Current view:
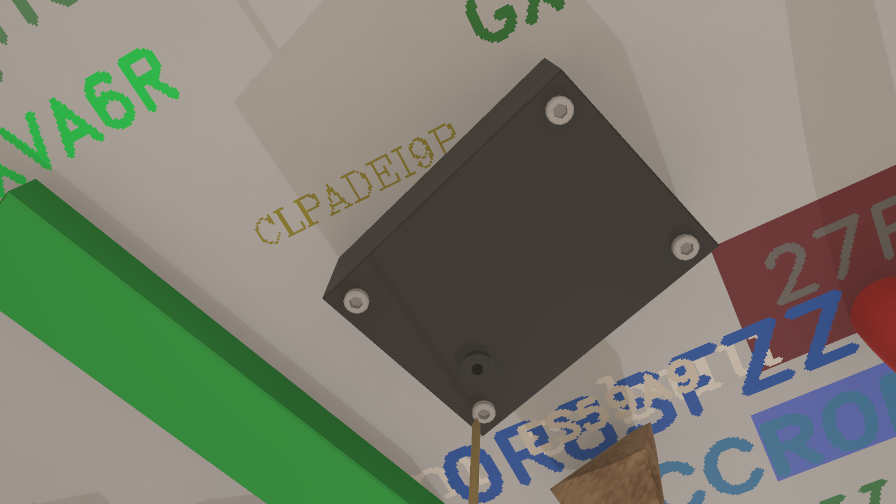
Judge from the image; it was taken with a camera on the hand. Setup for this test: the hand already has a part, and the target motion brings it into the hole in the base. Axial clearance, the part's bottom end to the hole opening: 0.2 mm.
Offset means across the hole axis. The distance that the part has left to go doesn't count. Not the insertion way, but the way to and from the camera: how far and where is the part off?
13 mm too far from the camera

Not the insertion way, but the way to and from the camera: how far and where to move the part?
13 mm closer to the camera

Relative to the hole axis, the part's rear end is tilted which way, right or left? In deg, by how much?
4 degrees left

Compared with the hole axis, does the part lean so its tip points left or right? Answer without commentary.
right
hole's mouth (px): [477, 369]
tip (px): [476, 418]
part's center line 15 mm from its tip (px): [475, 459]
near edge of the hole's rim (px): [477, 363]
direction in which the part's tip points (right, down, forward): [0.06, -0.37, 0.93]
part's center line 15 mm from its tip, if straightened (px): [479, 459]
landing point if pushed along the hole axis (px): [476, 417]
